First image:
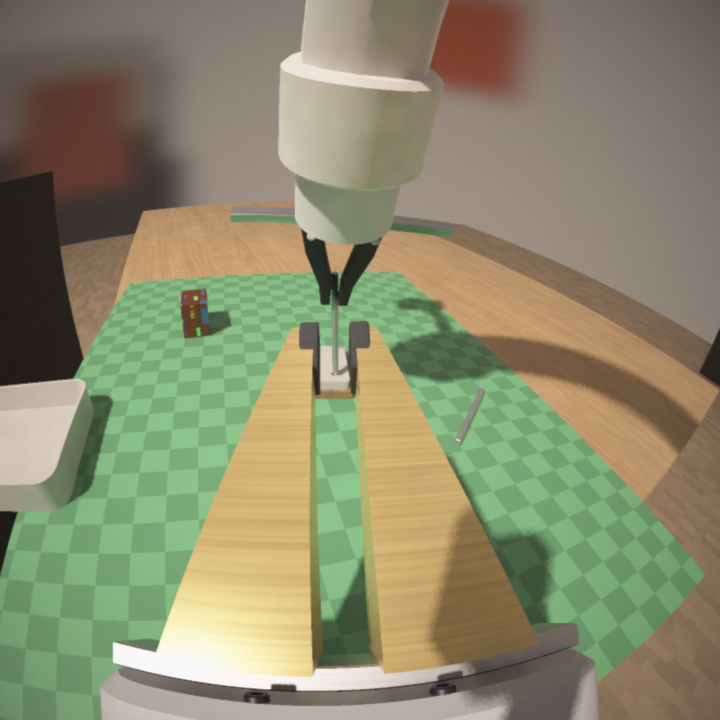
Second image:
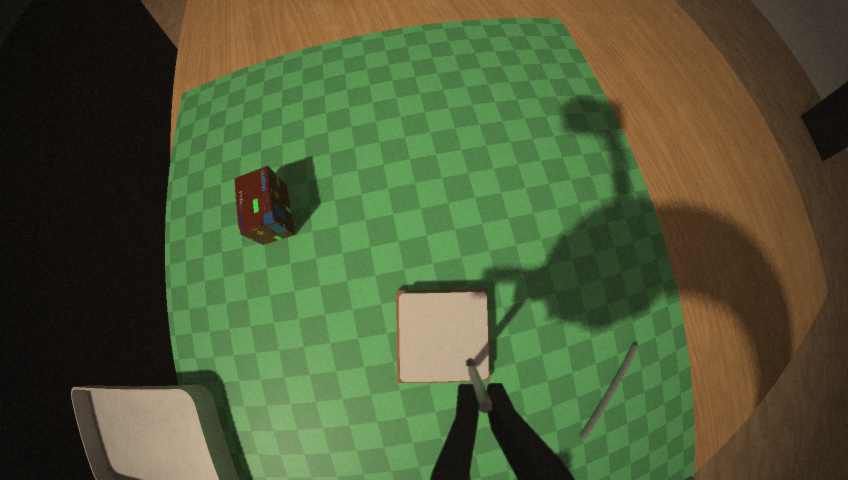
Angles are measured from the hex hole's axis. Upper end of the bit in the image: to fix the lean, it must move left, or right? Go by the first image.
right

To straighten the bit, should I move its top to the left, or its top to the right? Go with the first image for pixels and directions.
Top to the right

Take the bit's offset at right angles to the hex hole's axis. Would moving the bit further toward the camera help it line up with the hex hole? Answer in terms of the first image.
No

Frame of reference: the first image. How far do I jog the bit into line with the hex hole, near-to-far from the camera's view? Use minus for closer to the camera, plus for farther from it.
+3.7 mm

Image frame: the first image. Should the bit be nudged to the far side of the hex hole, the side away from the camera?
Yes
